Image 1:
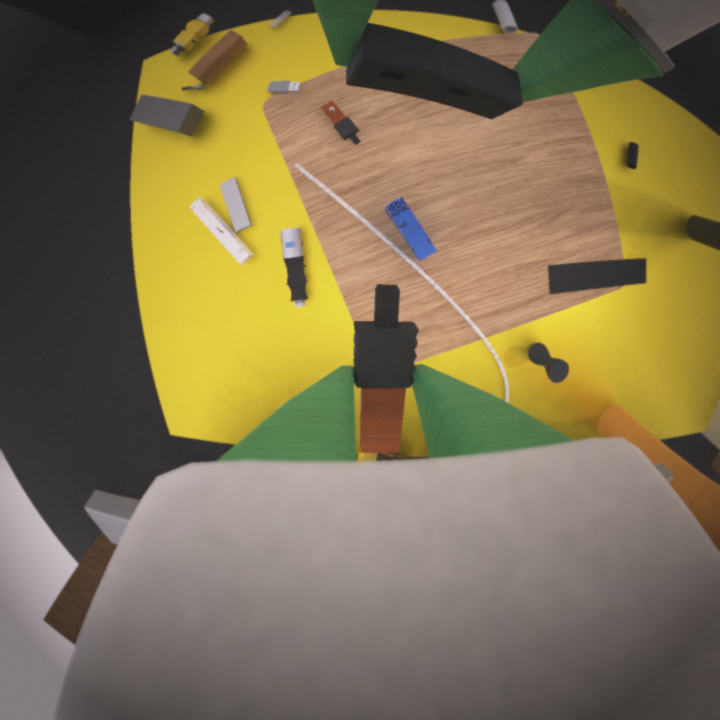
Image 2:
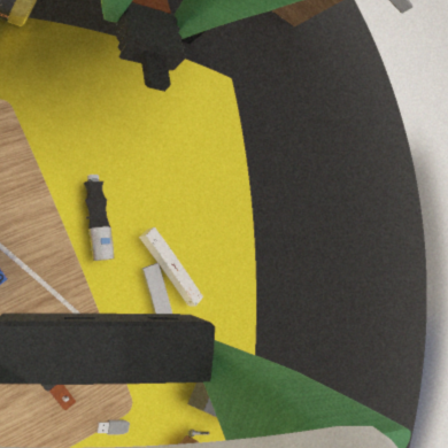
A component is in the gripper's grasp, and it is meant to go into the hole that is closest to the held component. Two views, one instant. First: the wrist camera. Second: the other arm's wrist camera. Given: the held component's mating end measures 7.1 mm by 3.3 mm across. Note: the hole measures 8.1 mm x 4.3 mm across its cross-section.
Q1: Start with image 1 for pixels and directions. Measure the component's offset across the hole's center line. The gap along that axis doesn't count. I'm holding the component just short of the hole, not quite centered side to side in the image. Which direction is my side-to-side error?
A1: Leftward.

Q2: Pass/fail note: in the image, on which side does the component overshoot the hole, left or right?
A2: Left

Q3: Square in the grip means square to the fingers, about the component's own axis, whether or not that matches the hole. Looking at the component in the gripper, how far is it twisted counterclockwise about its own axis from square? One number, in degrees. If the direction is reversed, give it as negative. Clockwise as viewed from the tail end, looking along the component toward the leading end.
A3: 0.0

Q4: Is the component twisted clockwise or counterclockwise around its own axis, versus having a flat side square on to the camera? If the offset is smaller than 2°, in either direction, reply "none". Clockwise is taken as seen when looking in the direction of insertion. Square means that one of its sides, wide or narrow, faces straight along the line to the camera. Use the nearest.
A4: Clockwise

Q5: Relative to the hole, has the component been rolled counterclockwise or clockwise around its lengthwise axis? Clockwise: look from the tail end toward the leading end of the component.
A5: Counterclockwise

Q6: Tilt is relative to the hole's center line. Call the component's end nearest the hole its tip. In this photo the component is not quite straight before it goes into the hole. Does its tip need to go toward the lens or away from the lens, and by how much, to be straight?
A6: Away from the lens, 6.9°

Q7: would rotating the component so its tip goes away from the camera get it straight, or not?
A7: yes

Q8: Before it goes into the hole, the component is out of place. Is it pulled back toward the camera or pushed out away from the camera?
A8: Pushed out

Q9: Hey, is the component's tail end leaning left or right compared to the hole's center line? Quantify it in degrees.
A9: Left, 1.4°
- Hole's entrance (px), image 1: (394, 76)
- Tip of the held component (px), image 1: (387, 285)
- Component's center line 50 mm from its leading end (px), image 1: (380, 424)
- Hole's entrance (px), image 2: (164, 318)
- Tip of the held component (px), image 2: (158, 87)
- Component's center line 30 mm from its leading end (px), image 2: (146, 20)
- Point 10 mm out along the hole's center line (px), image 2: (165, 281)
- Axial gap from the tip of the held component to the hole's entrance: 68 mm
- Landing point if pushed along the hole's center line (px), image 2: (163, 316)
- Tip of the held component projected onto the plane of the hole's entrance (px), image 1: (387, 80)

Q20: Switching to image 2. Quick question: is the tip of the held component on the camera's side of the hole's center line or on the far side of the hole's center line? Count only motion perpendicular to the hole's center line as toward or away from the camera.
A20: Far side
